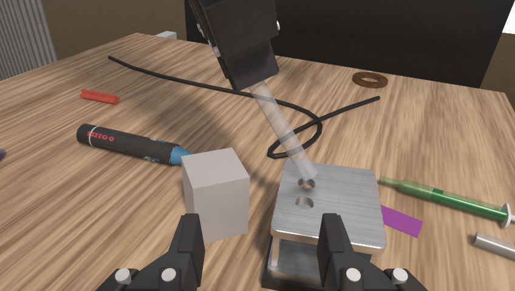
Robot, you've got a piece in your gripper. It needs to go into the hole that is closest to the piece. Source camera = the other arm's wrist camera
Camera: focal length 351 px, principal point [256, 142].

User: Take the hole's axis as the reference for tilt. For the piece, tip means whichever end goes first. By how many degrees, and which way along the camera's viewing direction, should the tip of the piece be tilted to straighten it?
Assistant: 11.8° away from the camera
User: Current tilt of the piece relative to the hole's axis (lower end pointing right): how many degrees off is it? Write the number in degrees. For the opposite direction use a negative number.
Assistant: 36.0
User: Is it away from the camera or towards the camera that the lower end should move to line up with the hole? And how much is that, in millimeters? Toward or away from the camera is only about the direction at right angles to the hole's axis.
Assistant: Towards, 1 mm
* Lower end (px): [309, 176]
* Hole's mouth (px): [306, 183]
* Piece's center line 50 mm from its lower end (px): [265, 100]
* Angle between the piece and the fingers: 22.6°
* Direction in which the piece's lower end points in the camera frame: [0.51, 0.84, 0.19]
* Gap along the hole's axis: 5 mm
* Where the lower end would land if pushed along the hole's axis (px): [308, 182]
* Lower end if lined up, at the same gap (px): [307, 176]
